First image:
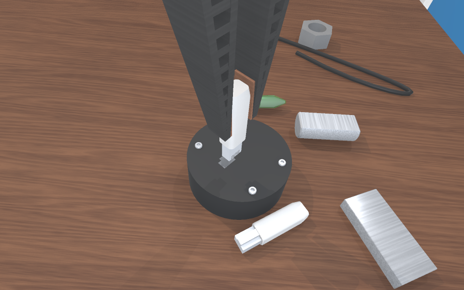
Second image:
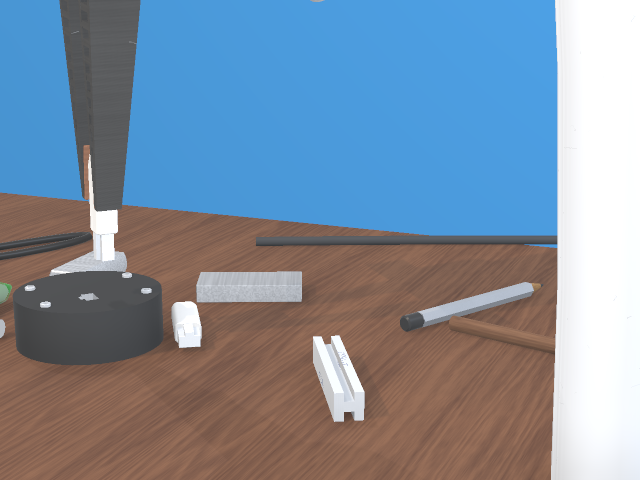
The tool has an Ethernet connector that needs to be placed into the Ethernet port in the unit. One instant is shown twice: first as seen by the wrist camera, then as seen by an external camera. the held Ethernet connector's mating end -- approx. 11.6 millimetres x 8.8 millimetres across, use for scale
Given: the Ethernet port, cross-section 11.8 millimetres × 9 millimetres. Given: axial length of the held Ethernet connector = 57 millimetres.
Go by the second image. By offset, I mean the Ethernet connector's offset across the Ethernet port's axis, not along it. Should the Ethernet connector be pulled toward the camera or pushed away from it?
pushed
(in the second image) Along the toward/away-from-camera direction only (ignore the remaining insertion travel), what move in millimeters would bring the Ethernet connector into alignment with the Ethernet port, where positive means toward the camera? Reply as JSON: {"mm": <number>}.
{"mm": -3}
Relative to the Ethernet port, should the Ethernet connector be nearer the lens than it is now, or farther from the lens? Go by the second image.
Farther
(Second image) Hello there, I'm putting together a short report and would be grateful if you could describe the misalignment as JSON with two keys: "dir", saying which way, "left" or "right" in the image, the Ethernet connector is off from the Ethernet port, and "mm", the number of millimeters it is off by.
{"dir": "right", "mm": 9}
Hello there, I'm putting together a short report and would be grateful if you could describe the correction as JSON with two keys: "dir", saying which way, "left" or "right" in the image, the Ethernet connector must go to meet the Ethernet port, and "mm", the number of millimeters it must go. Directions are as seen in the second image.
{"dir": "left", "mm": 9}
